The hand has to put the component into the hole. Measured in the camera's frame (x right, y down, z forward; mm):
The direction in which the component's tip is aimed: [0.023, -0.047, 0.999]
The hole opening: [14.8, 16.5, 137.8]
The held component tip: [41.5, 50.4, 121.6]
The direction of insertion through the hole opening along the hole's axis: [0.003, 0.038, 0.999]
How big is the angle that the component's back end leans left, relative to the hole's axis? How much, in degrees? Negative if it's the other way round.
1
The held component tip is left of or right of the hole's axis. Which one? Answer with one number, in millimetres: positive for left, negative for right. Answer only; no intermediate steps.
-26.8
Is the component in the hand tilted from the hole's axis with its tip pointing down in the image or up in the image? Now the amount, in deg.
up, 5°
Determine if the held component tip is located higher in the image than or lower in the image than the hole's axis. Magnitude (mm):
lower, 34.5 mm
